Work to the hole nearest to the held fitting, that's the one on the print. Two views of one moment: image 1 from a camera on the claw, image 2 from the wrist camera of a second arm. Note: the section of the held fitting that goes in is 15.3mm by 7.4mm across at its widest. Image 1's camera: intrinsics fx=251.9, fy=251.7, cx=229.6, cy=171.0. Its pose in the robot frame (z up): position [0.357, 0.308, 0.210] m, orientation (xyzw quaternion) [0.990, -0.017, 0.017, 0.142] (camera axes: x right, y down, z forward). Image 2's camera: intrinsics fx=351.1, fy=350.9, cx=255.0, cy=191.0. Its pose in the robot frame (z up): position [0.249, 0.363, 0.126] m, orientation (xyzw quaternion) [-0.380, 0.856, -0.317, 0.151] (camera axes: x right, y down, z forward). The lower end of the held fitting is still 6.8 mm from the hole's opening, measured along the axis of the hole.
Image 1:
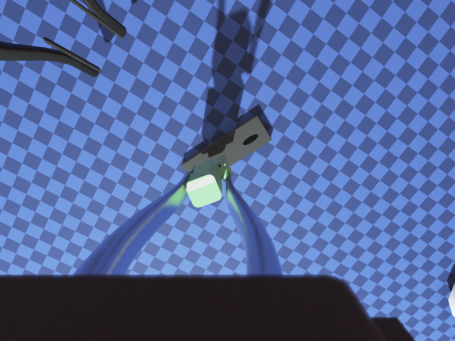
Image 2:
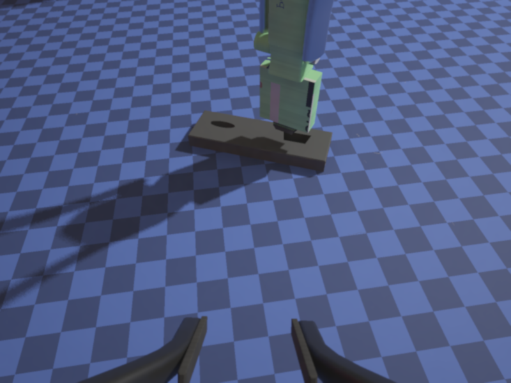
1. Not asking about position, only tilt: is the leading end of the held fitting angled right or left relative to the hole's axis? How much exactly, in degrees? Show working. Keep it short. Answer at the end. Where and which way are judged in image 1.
Leading end at (211, 163)
50 mm back along its center line: (206, 181)
If it were straight, that would be at (209, 182)
The difference has a component of 3.0 px left
At about 1.59 px/mm, that's 3.0 / 1.59 = 1.9 mm
Its rear end leans asin(1.9 / 50) = 2° that way, so its leading end points right
Answer: right, 2°
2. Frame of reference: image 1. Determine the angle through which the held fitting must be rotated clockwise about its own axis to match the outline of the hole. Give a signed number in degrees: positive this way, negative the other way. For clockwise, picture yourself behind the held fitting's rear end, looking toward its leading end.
-12
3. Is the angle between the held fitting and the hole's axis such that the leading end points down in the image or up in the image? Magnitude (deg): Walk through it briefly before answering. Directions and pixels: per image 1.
Leading end at (211, 163)
50 mm back along its center line: (206, 181)
If it were straight, that would be at (209, 182)
The difference has a component of 1.4 px up in the image
At about 1.5 px/mm, that's 1.4 / 1.5 = 0.9 mm
Its rear end leans asin(0.9 / 50) = 1° that way, so its leading end points down in the image
Answer: down, 1°
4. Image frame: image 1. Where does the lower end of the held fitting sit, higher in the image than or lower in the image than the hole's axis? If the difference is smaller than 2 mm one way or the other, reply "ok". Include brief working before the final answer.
Leading end at (211, 163), hole at (208, 166)
Gap along the axis ≈ 6.8 mm
Pushed straight in, it lands at (212, 161)
Its miss has a component of 5.4 px up in the image
Scale that way ≈ 1.14 px/mm
Offset = 5.4 / 1.14 = 4.7 mm
Answer: higher
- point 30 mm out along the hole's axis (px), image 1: (206, 177)
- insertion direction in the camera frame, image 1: [-0.04, -0.28, 0.96]
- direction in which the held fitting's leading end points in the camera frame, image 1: [0.00, -0.26, 0.96]
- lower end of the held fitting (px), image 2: (286, 128)
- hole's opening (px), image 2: (295, 137)
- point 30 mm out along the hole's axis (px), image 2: (300, 88)
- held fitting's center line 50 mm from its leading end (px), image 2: (293, 35)
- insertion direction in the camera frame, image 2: [0.02, 0.66, 0.75]
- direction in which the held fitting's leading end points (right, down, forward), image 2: [0.01, 0.63, 0.78]
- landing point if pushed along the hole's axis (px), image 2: (285, 138)
